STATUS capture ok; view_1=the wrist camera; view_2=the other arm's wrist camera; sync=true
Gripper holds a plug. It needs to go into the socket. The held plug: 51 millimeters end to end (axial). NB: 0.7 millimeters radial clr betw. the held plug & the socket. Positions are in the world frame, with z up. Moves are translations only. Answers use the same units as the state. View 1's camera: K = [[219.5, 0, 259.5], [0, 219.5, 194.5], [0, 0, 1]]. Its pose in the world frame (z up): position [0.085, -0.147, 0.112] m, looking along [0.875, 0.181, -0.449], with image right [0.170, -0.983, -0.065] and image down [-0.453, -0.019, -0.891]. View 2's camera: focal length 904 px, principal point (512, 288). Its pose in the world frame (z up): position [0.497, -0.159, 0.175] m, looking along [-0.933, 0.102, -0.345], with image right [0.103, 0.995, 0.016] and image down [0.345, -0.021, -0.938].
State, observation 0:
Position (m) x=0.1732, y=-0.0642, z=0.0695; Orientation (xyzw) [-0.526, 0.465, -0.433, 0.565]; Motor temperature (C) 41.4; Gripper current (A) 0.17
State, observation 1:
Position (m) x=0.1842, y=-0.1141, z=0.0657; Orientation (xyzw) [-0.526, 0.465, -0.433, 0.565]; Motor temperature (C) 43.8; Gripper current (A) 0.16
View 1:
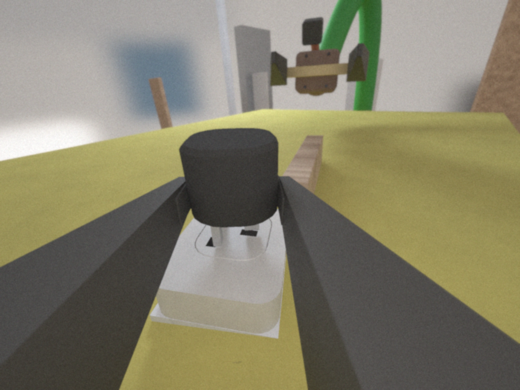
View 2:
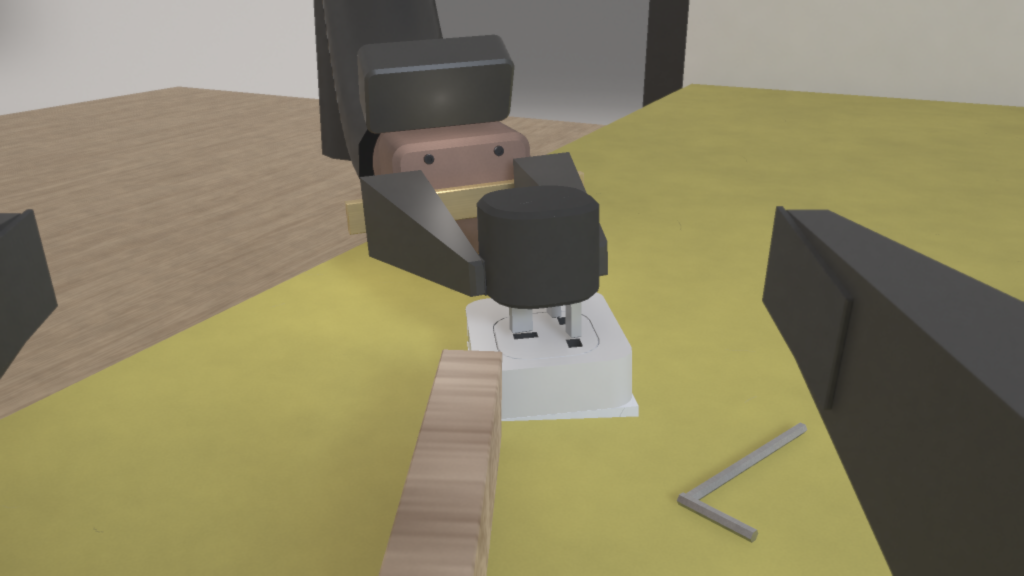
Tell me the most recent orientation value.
[-0.526, 0.465, -0.433, 0.565]

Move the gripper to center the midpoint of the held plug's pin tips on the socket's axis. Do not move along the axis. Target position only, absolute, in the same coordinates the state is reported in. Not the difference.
x=0.1847, y=-0.1124, z=0.0658

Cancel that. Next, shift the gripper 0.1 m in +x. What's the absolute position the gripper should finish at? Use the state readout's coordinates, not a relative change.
x=0.2842, y=-0.1141, z=0.0657
